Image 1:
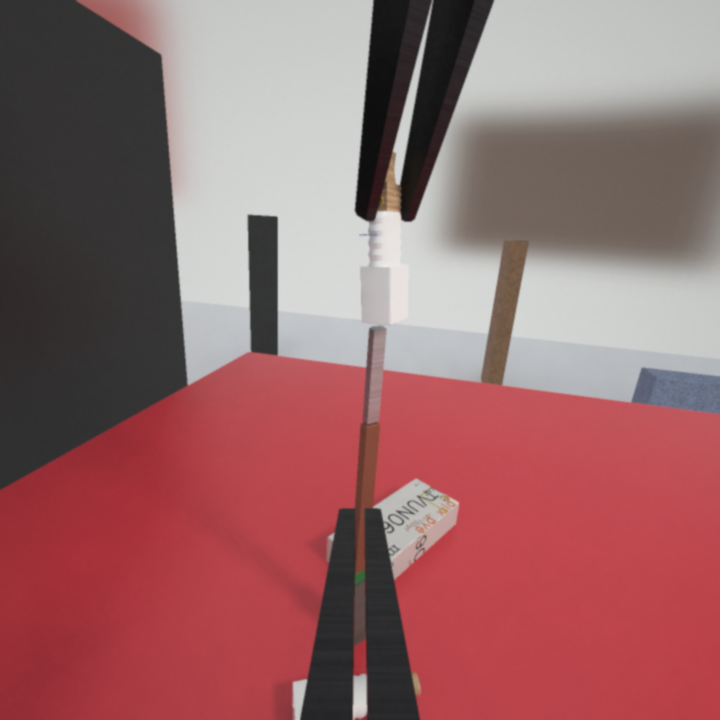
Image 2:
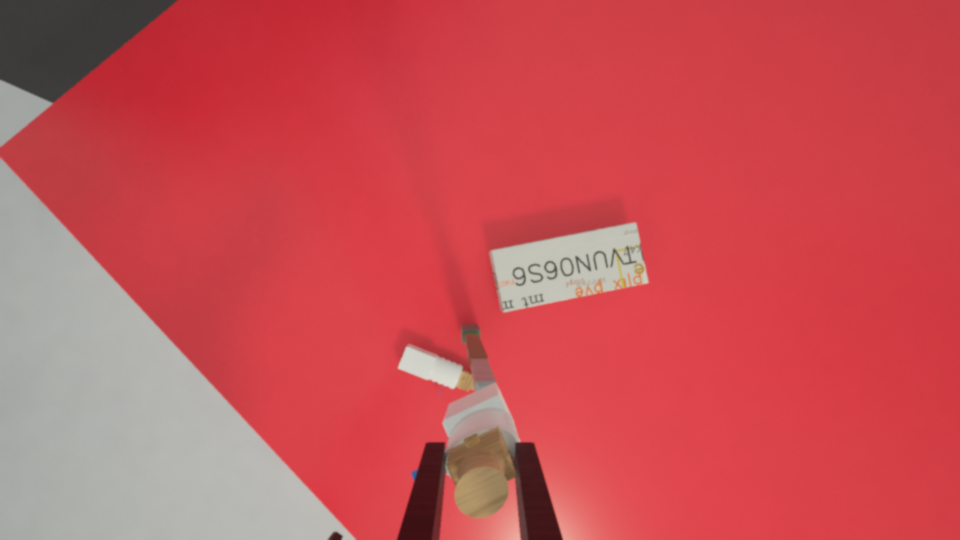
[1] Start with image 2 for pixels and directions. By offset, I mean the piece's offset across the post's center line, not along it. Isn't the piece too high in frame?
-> No

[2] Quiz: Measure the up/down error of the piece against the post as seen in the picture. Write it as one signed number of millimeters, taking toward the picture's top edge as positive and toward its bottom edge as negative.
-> -7.6 mm

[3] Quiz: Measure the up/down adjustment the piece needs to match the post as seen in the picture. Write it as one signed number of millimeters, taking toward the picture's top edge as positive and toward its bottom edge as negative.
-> +7.6 mm

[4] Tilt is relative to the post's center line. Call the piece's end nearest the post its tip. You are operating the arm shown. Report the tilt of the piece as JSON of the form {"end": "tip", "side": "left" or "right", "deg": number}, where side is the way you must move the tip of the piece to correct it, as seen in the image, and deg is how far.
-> {"end": "tip", "side": "left", "deg": 3}

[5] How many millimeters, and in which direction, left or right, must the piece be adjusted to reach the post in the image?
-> 2.2 mm, right

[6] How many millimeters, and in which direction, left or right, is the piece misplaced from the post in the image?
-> 2.2 mm, left

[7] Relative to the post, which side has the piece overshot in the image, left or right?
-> Left

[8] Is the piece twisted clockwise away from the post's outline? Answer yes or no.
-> No

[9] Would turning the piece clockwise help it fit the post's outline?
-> Yes.

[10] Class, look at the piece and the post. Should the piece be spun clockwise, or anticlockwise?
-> clockwise

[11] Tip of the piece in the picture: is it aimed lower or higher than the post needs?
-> lower

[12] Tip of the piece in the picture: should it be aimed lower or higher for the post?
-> higher

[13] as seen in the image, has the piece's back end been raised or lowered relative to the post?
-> it's been raised.

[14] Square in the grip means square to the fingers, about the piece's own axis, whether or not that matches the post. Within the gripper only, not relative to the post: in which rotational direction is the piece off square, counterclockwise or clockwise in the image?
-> Counterclockwise

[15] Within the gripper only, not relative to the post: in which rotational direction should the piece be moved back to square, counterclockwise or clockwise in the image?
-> Clockwise

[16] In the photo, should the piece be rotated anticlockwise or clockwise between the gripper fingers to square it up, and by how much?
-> It should be rotated 25° clockwise between the fingers.
